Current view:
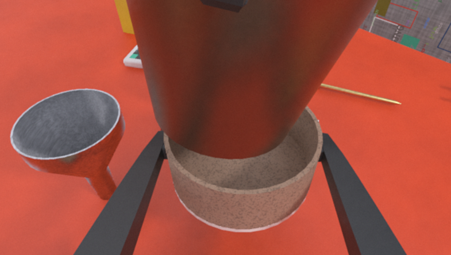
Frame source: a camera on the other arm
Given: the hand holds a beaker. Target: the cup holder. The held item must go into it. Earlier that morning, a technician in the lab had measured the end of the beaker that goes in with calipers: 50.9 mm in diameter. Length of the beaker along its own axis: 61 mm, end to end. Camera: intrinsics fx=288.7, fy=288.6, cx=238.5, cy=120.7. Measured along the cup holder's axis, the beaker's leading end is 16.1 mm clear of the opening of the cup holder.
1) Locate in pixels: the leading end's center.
[223, 108]
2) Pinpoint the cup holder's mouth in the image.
[243, 126]
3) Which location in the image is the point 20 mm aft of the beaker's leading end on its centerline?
[232, 61]
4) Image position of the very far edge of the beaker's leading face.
[225, 74]
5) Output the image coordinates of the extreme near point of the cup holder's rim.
[244, 189]
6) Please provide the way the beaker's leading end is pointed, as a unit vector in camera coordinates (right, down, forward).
[-0.18, 0.76, 0.63]
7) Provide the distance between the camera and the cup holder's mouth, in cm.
12.5 cm
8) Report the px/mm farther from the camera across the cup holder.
1.6
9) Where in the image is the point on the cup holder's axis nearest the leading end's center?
[244, 97]
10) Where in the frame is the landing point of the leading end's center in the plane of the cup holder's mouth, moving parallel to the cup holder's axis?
[224, 138]
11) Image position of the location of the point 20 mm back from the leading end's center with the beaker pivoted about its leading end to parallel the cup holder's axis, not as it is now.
[222, 62]
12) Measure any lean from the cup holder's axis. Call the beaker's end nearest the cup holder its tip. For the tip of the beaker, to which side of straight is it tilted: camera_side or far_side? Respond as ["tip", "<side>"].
["tip", "camera_side"]
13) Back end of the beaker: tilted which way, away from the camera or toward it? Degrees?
Away from the camera, 2.8°
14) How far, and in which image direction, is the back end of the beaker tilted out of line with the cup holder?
9.1° to the right
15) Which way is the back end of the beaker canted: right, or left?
It's canted right.
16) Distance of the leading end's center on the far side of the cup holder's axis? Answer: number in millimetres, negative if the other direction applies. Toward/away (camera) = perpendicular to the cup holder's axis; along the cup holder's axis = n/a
-7
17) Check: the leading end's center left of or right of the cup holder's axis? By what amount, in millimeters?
8 mm left
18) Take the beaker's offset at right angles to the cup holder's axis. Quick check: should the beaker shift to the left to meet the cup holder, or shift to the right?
It should shift to the right.
